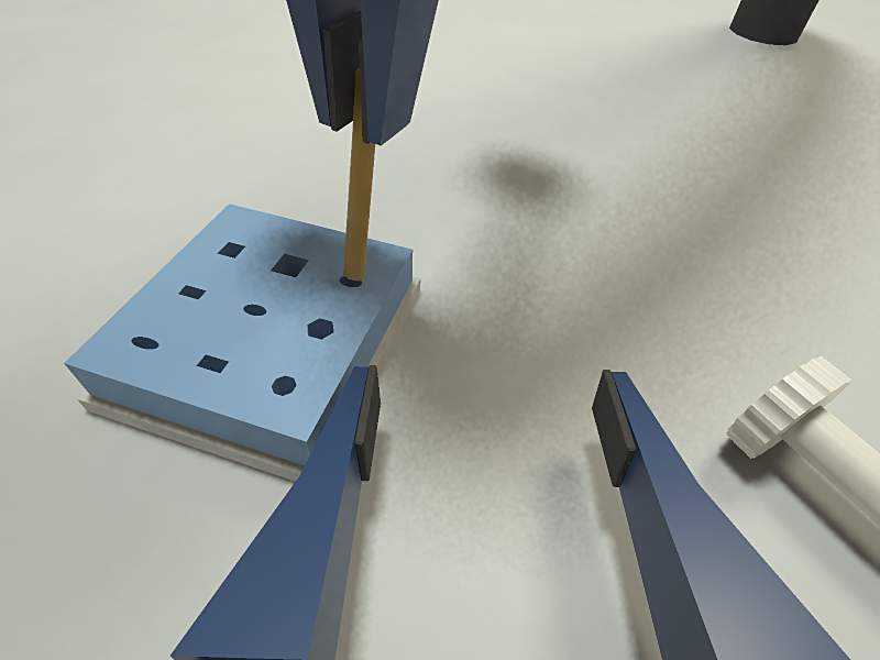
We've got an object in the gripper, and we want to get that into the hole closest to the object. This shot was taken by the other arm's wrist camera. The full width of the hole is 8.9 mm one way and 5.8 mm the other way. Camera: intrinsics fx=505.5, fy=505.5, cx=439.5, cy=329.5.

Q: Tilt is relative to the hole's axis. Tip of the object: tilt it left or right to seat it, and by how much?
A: Right by 9°

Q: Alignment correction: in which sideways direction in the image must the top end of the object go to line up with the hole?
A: Left

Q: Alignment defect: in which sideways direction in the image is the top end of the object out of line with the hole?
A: Right

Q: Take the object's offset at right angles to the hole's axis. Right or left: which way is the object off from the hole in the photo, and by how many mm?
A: Right, 1.2 mm

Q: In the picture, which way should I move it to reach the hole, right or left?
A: left

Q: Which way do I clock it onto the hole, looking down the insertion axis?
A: Counterclockwise

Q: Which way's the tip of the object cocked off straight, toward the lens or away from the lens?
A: Toward
